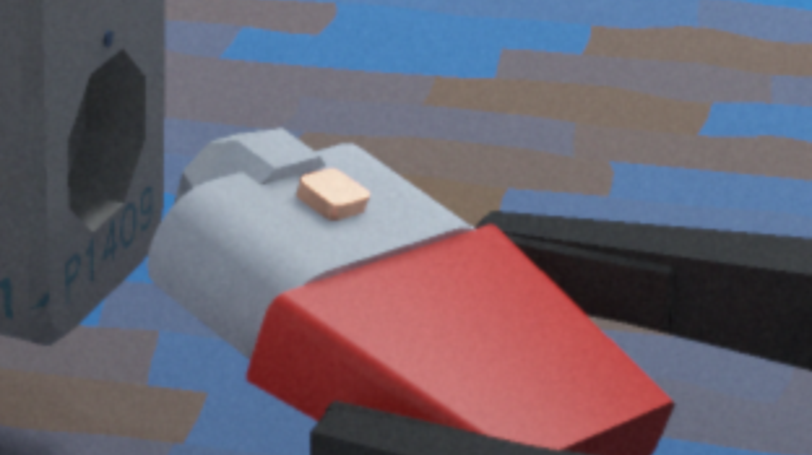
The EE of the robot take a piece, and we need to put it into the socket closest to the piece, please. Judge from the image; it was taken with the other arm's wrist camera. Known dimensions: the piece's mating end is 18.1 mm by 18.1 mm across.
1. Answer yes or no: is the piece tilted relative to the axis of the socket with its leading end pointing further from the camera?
yes
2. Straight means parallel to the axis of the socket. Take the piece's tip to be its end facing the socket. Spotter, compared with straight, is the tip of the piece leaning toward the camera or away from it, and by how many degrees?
Away from the camera, 14°
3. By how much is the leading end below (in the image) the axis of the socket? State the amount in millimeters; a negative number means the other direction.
+2
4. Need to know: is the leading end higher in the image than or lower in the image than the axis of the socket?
lower
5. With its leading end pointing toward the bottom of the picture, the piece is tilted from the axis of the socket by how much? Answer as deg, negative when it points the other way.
-21
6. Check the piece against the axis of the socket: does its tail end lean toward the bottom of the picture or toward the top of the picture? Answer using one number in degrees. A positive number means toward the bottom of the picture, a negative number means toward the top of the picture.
+21
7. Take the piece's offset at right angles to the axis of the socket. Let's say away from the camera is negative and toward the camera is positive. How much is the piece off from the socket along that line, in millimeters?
-4 mm
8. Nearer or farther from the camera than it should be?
farther
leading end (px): (211, 178)
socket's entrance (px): (107, 140)
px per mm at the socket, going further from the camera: 3.4
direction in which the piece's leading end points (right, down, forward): [-0.65, -0.55, 0.53]
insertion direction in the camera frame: [-0.89, -0.22, 0.39]
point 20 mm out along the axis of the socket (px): (262, 172)
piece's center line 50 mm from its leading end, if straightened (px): (623, 264)
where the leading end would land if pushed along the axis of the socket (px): (116, 159)
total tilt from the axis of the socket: 25°
